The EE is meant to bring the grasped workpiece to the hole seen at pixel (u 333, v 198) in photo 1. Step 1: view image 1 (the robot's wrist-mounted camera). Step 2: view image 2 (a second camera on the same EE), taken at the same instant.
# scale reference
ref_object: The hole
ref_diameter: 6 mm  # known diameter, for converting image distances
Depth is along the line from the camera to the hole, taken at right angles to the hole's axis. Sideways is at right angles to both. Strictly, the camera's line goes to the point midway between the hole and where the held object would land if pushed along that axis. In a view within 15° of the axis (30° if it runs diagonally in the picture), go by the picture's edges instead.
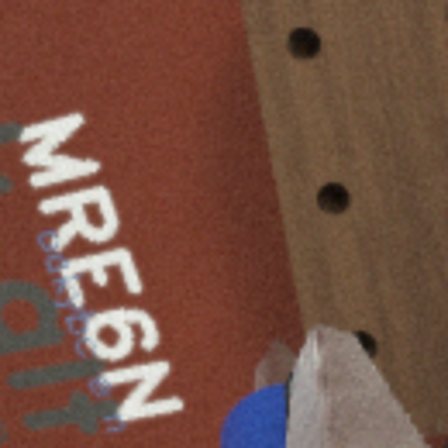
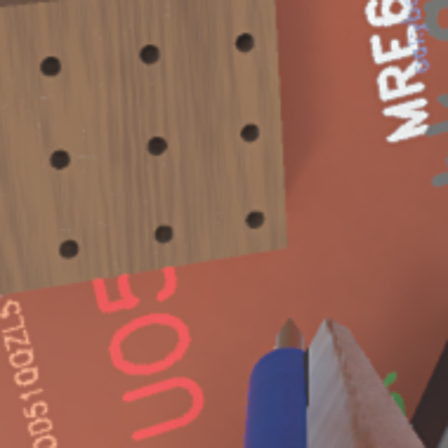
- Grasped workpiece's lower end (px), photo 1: (277, 341)
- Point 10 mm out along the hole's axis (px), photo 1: (321, 215)
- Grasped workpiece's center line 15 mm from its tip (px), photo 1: (283, 400)
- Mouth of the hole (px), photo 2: (250, 133)
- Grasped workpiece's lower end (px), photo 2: (290, 319)
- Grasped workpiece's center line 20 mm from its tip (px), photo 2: (290, 375)
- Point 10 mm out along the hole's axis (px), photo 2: (258, 147)
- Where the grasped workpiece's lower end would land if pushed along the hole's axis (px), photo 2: (215, 148)
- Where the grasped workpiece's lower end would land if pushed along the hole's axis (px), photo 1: (390, 172)
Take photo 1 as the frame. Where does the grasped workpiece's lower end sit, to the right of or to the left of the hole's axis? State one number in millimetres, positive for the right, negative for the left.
9.8
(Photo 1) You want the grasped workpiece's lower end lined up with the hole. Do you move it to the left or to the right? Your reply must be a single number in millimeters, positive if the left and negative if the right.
9.8
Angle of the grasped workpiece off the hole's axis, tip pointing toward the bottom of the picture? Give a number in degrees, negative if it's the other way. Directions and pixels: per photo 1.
-6
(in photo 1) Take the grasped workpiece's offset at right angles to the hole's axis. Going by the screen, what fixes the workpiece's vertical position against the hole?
Bring it lower
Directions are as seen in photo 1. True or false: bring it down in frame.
True
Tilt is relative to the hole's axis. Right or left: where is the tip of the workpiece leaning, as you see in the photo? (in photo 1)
left
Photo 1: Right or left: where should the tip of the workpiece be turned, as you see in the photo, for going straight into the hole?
right
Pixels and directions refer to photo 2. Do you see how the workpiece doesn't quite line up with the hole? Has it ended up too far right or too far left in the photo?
It's ended up too far left.
